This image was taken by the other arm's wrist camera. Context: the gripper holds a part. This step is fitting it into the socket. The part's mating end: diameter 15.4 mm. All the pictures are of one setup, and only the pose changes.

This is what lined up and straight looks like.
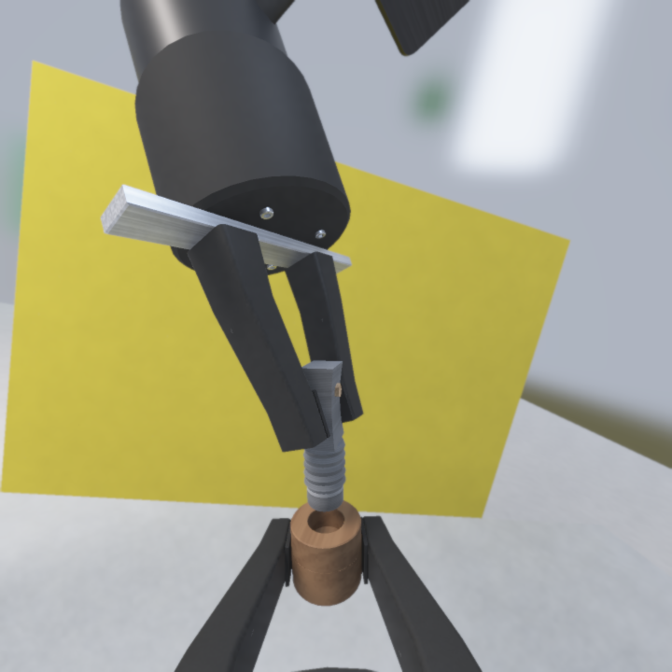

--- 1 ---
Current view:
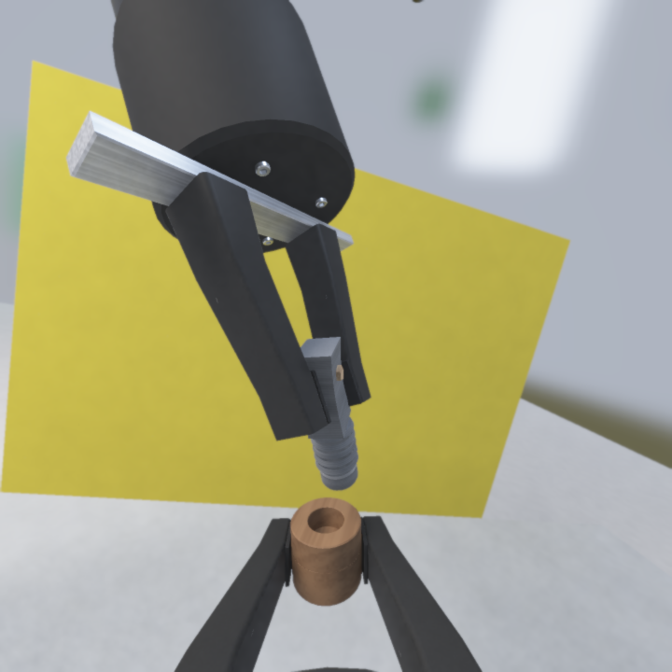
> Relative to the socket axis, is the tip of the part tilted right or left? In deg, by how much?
right, 7.1 deg
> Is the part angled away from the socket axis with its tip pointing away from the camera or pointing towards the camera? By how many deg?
away, 14.3 deg
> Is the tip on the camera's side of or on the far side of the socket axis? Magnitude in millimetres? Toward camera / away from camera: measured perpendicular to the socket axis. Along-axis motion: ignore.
camera's side, 2 mm
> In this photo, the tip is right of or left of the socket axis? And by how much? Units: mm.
right, 6 mm
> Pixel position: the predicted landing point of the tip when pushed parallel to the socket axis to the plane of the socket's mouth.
(340,521)
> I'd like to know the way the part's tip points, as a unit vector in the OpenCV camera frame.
[0.14, 0.94, 0.32]
